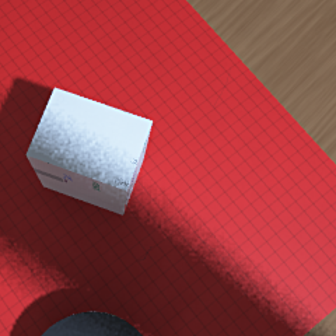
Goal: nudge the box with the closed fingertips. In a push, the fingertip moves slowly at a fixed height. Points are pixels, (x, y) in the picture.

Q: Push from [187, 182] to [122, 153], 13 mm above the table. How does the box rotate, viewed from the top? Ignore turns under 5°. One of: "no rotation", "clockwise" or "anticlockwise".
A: anticlockwise
